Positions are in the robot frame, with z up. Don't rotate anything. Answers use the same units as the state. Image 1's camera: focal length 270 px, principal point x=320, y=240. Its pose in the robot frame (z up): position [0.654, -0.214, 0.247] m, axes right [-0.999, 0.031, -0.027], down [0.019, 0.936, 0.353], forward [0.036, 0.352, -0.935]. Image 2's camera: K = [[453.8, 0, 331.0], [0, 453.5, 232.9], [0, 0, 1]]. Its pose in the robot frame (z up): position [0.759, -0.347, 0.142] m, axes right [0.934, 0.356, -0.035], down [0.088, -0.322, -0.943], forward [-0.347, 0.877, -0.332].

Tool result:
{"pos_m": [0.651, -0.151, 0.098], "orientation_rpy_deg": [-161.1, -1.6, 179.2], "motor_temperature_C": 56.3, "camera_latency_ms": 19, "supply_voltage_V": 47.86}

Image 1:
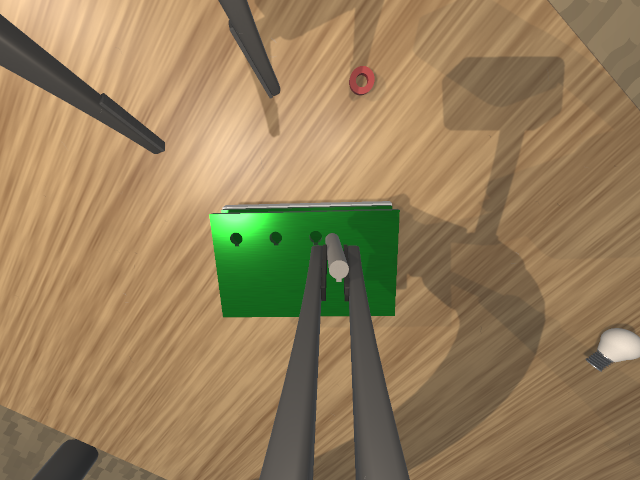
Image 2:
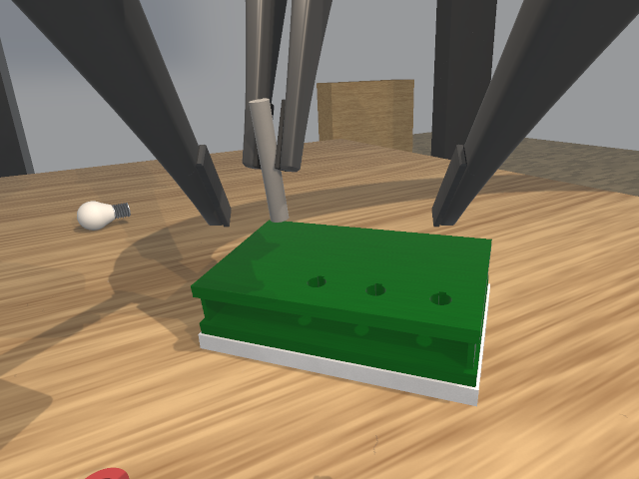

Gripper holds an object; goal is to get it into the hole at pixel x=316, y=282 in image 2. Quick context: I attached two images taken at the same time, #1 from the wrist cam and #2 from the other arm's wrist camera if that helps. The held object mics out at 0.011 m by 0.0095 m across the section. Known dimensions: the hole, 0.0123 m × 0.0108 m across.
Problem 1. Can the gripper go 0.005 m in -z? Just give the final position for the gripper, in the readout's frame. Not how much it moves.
[0.651, -0.151, 0.093]
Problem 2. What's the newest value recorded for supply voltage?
47.86 V
